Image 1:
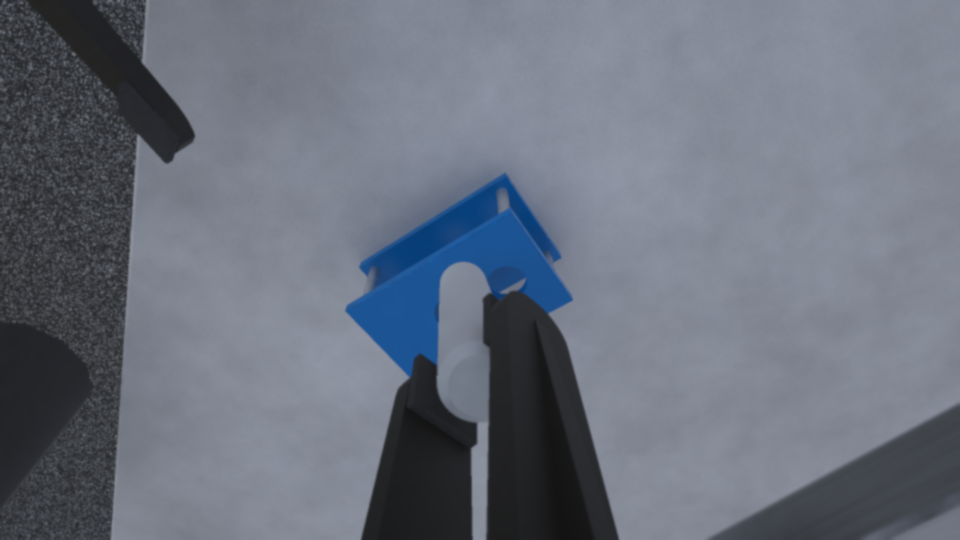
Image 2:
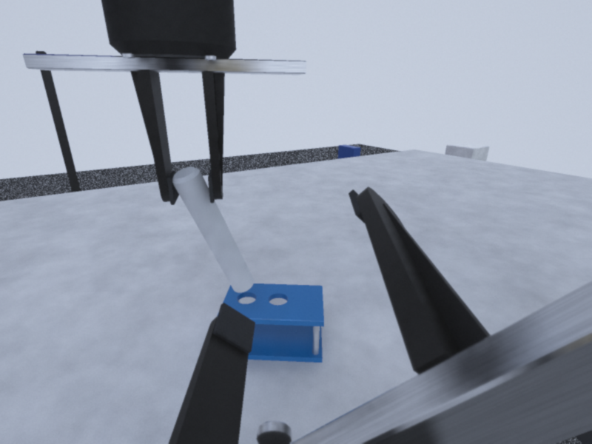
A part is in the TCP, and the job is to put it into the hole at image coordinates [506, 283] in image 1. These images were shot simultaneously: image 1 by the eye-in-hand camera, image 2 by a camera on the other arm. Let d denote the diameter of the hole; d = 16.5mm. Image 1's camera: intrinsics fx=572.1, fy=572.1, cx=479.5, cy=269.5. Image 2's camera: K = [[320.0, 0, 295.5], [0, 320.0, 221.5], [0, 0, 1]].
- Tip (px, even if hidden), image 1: (463,284)
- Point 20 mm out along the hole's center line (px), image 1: (509,312)
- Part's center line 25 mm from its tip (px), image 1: (465,299)
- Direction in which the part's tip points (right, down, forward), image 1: [-0.06, -0.17, 0.98]
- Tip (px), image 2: (244,285)
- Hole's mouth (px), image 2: (246,297)
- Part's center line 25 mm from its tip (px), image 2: (231,261)
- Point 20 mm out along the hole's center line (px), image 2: (245,277)
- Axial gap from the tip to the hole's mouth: 28.1 mm
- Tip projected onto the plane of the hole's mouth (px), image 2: (246,317)
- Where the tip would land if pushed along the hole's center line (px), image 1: (463,245)
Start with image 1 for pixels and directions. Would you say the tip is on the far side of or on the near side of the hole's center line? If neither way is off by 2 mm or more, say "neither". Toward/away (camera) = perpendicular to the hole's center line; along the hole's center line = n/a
Near side
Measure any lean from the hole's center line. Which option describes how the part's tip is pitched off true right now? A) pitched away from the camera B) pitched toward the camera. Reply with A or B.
A
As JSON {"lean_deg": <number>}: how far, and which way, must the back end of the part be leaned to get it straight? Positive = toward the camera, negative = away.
{"lean_deg": -21.4}
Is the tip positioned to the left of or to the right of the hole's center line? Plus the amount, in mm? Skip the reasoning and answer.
16.4 mm left
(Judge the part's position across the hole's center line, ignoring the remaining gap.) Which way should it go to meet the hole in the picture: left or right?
Right
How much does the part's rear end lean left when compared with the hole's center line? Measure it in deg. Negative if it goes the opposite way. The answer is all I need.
-3.8
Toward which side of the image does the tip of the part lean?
Left
